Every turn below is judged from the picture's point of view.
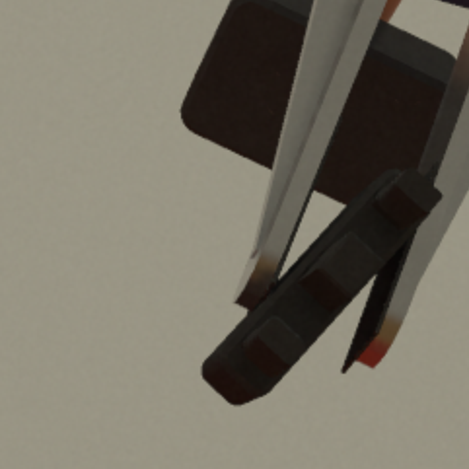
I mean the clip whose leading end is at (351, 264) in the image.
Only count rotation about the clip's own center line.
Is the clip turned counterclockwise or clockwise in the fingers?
clockwise
